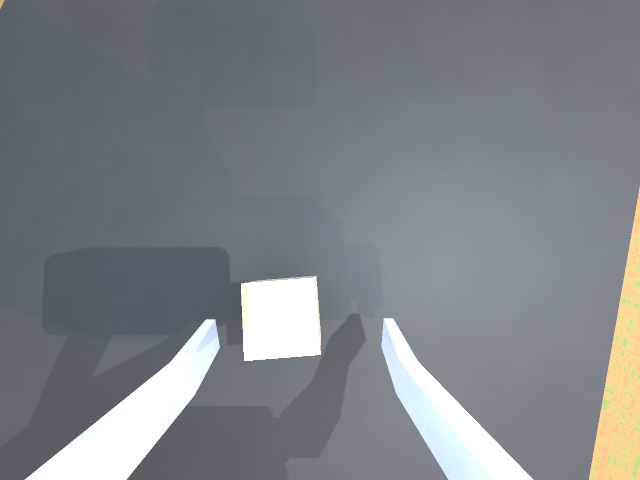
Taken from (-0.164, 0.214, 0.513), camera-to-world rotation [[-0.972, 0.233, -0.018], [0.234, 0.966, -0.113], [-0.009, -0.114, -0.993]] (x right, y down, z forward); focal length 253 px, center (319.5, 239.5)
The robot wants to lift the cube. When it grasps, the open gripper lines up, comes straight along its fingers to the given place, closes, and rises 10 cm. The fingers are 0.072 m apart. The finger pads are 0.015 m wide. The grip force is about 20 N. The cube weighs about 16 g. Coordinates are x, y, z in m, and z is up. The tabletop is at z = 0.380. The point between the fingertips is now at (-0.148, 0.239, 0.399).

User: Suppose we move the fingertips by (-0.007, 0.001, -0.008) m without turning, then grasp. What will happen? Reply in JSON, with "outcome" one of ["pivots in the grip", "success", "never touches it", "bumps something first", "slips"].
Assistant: {"outcome": "success"}

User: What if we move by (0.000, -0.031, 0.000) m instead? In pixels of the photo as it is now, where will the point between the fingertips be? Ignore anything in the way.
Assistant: (284, 264)
